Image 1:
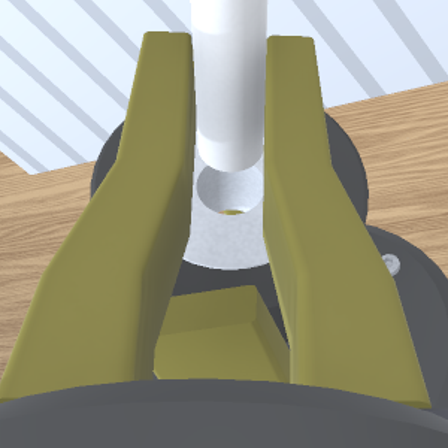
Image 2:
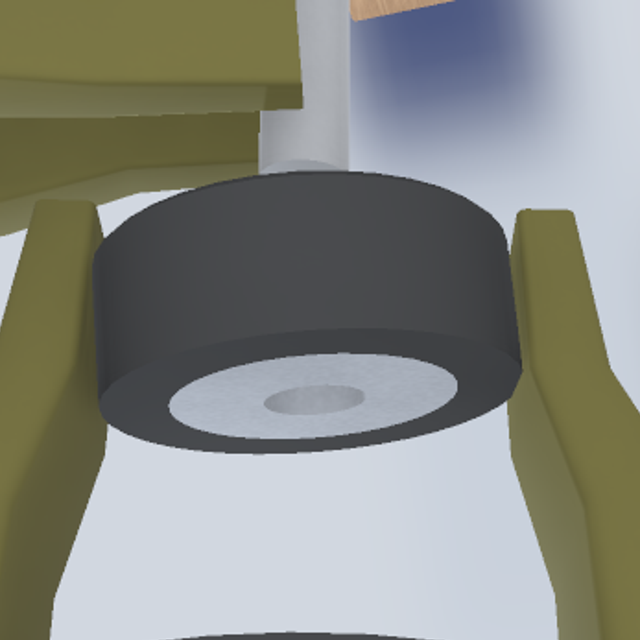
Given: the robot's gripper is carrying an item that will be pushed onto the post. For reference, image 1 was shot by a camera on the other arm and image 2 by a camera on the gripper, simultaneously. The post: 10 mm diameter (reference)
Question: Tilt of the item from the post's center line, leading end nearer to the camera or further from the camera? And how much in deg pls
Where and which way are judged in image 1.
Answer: Nearer, 5°

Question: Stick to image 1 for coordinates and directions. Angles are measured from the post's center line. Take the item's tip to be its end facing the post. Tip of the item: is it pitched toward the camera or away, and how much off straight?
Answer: Toward, 5°

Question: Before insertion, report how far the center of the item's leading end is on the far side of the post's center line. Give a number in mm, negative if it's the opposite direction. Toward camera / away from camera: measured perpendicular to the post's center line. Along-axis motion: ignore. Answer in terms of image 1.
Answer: 0
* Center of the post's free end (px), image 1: [230, 146]
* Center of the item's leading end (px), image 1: [230, 185]
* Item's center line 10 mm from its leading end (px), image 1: [231, 218]
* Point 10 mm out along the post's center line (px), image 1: [231, 187]
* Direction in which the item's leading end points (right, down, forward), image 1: [0.07, -0.50, -0.87]
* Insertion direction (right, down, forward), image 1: [0.07, -0.57, -0.82]
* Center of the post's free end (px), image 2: [304, 180]
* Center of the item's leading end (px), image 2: [303, 261]
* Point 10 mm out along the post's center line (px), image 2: [303, 265]
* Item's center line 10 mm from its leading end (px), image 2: [310, 348]
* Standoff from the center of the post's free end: 10 mm
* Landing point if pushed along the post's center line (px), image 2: [304, 181]
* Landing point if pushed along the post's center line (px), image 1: [230, 147]
